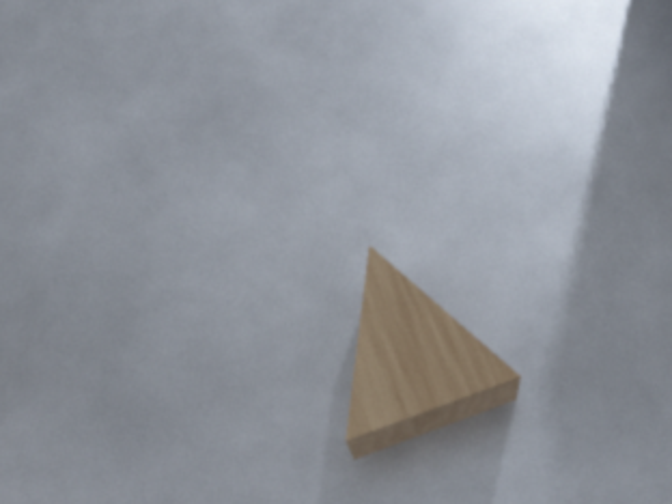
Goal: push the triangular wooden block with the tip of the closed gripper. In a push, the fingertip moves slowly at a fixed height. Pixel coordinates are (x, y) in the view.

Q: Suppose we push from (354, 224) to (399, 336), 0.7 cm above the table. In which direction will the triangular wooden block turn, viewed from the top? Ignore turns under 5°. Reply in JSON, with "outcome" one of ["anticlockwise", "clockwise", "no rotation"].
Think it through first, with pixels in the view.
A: In the view, it goes mostly down.
The center of mass is at (413, 363).
The push's line passes through the center of mass.
Pushing down, through the center of mass, slides it with almost no turn.
Answer: {"outcome": "no rotation"}
